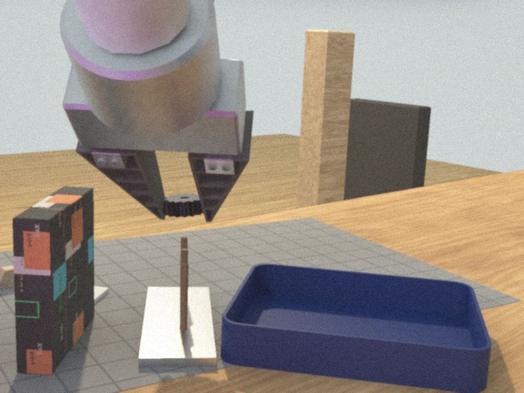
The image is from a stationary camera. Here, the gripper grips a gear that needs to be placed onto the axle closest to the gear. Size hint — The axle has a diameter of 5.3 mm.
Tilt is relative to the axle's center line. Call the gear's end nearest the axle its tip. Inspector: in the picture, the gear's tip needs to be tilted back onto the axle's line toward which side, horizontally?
Left
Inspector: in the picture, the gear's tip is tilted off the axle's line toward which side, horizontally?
Right
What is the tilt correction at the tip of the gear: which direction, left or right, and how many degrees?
Left, 5°
